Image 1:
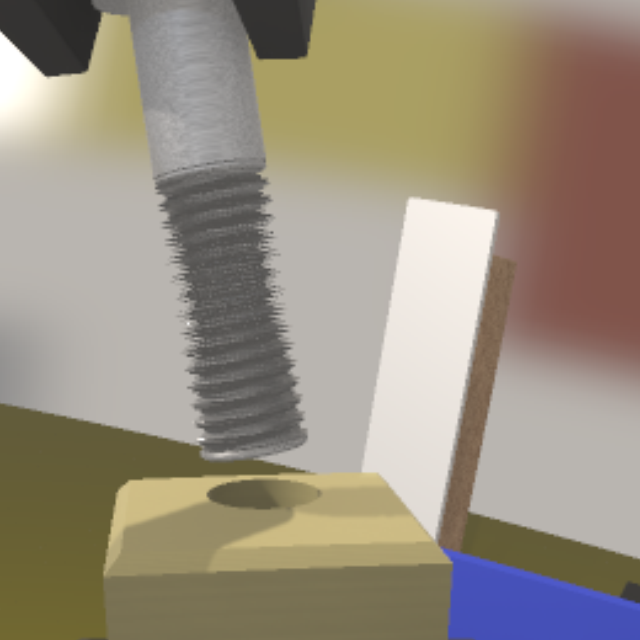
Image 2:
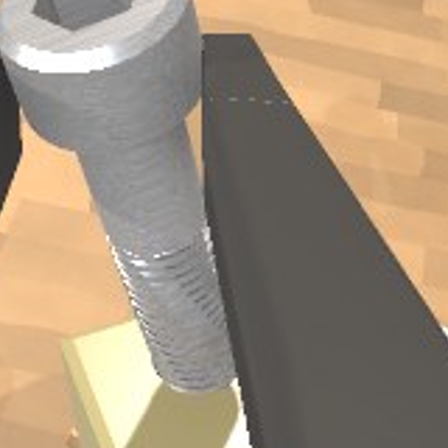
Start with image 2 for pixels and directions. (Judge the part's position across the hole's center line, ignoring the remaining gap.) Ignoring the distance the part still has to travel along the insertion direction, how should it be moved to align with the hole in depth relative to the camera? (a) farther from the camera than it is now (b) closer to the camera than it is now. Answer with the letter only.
a
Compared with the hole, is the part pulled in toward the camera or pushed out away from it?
Pulled in
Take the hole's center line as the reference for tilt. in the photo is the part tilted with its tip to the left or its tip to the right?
right
